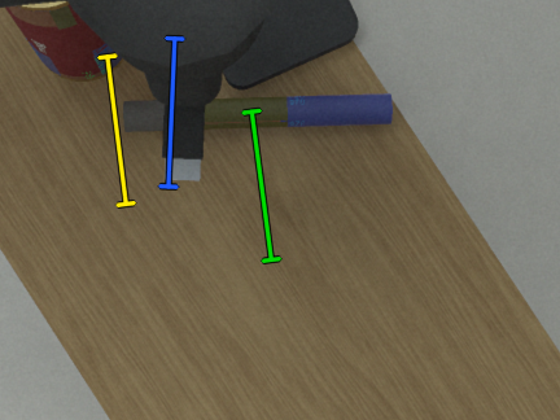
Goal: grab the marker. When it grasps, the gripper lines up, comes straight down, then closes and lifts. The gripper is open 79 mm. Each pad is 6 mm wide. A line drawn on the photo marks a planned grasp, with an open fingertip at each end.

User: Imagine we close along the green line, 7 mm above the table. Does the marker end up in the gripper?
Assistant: No.
